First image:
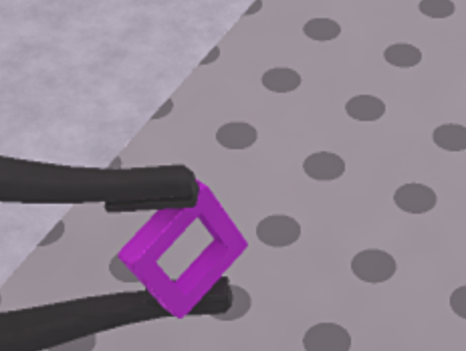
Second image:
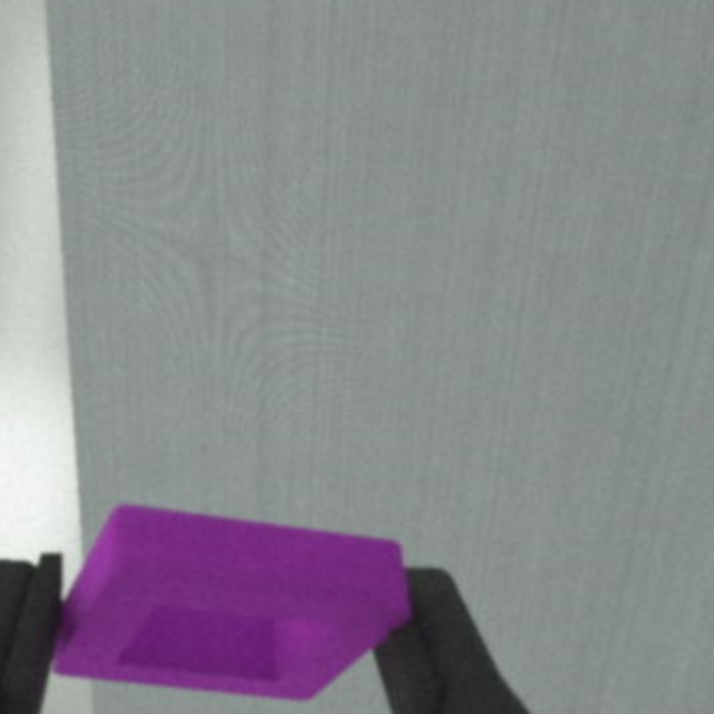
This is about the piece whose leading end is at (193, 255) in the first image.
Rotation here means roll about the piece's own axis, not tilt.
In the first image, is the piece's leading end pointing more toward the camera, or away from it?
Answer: toward

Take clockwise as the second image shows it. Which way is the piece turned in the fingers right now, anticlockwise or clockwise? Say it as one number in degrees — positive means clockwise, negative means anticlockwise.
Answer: 15

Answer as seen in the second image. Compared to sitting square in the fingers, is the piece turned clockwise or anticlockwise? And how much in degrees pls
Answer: 15° clockwise
